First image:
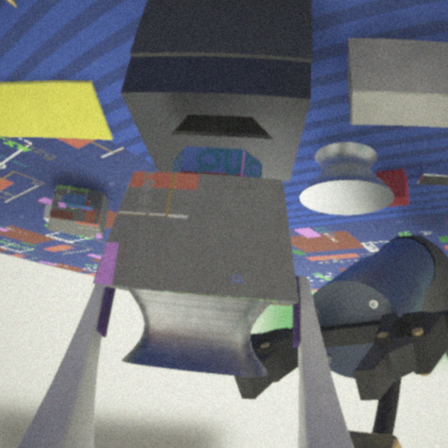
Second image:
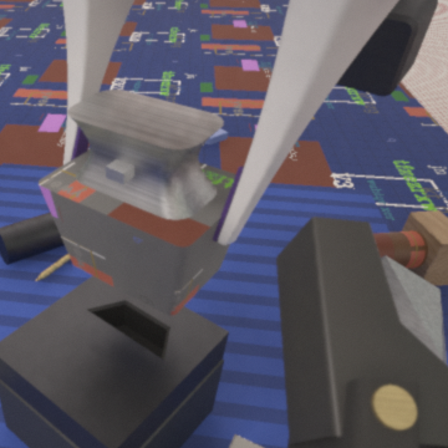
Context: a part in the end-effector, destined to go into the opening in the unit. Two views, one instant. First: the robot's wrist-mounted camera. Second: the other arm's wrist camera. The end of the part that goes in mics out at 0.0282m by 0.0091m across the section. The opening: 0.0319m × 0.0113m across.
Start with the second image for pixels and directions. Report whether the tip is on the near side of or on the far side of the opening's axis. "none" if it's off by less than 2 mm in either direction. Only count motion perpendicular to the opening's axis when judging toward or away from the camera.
far side
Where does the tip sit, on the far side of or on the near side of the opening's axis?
far side
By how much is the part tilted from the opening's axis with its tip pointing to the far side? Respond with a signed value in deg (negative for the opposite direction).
2
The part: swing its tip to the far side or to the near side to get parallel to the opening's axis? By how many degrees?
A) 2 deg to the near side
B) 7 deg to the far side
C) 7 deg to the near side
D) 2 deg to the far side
A
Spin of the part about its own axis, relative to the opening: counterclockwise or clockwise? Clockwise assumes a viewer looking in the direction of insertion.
counterclockwise
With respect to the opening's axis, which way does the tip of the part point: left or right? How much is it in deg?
3 deg right
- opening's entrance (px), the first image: x=220, y=126
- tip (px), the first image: x=216, y=153
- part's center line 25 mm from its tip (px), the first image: x=206, y=234
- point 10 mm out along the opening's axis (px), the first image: x=217, y=153
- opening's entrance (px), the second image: x=135, y=323
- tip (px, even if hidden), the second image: x=145, y=290
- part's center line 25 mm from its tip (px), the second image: x=144, y=232
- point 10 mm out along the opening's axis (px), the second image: x=136, y=302
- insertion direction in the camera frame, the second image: [0.01, 0.76, 0.65]
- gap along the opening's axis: 12 mm
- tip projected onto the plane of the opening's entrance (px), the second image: x=143, y=316
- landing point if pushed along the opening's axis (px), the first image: x=220, y=118
